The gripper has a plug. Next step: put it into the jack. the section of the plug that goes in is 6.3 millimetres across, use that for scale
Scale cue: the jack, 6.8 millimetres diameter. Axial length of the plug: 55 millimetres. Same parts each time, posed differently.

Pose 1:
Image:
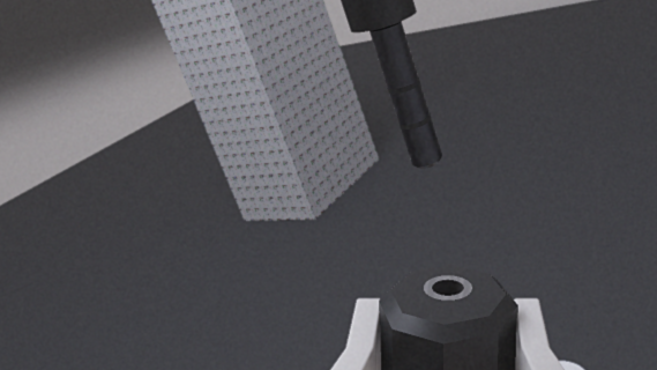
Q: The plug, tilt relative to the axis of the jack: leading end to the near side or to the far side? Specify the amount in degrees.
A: Far side, 5°
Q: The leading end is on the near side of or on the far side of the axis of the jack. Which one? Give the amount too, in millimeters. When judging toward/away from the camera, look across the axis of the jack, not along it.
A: Near side, 1.6 mm

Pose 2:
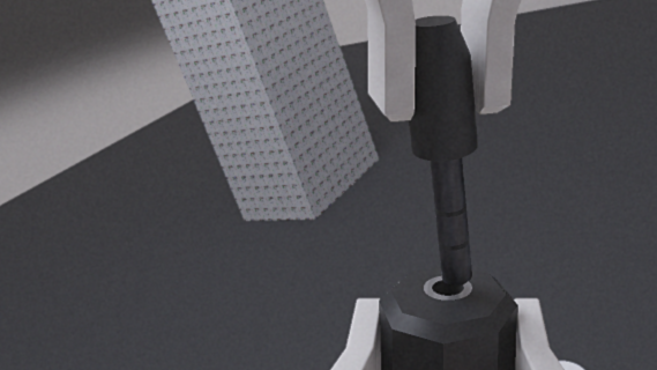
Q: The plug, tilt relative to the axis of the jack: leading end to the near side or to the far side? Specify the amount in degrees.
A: Far side, 6°
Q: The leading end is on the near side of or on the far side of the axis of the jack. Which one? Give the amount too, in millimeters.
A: Near side, 1.2 mm

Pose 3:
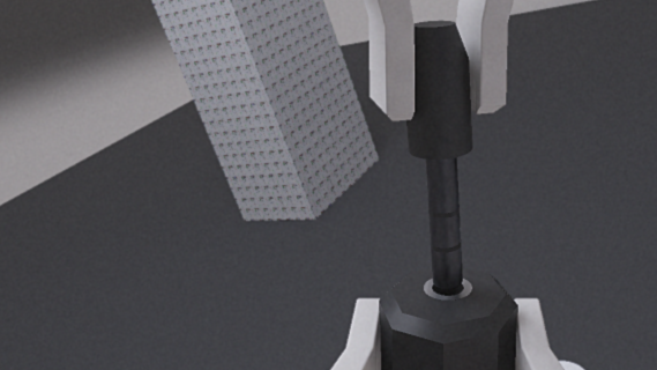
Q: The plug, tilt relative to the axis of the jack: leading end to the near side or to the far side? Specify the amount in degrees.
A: Far side, 1°
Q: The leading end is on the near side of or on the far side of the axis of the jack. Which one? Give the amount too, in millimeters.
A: Near side, 0.1 mm

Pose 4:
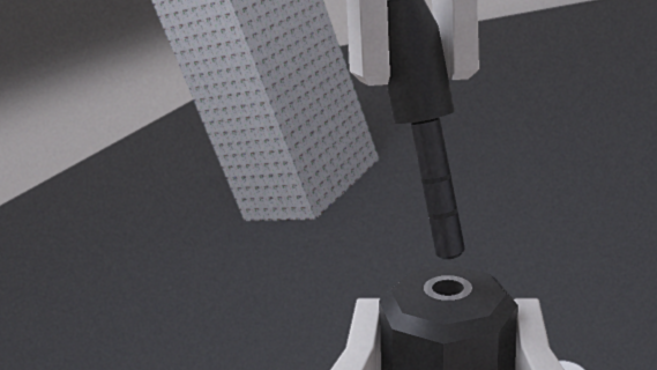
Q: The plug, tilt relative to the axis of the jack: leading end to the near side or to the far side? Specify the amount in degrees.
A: Near side, 8°
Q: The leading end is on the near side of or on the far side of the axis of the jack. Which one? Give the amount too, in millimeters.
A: Far side, 2.3 mm

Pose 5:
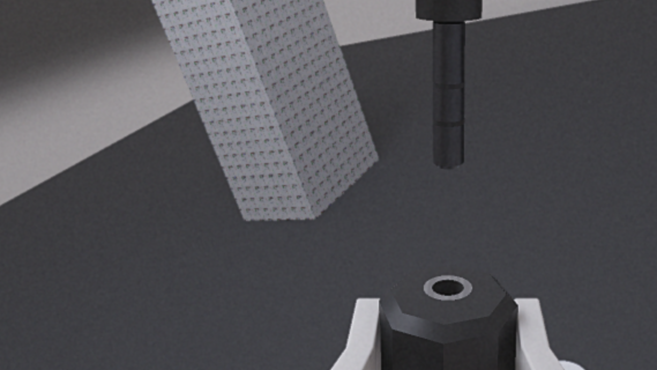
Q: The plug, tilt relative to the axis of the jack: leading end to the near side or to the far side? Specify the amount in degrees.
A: 0°
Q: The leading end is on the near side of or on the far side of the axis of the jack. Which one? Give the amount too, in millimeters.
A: 0.0 mm

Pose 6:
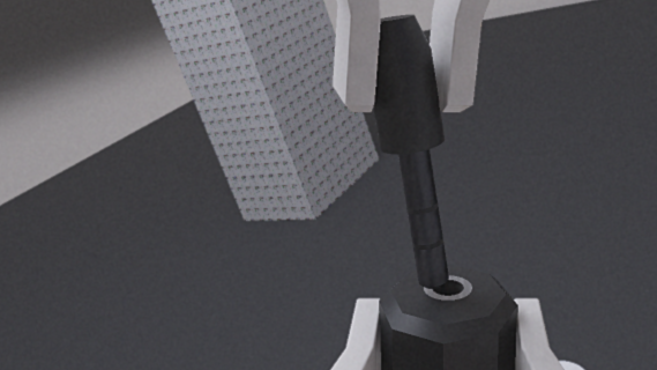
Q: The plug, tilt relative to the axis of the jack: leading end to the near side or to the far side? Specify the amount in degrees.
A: Near side, 2°
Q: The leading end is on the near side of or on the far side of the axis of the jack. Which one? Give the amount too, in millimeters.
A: Near side, 2.5 mm

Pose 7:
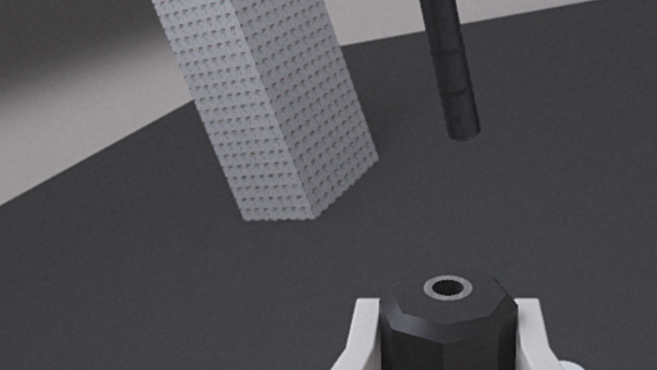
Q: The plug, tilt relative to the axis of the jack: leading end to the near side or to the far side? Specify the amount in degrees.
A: Far side, 4°
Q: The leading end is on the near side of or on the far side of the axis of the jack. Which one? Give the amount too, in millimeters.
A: Near side, 9.7 mm
